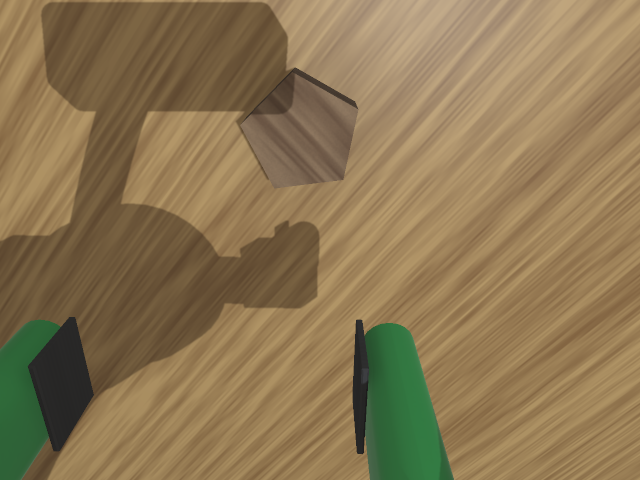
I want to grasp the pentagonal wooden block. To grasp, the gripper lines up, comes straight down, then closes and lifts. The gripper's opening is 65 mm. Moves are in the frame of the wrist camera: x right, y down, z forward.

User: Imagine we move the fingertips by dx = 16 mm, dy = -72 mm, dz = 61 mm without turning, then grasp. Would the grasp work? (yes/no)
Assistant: yes
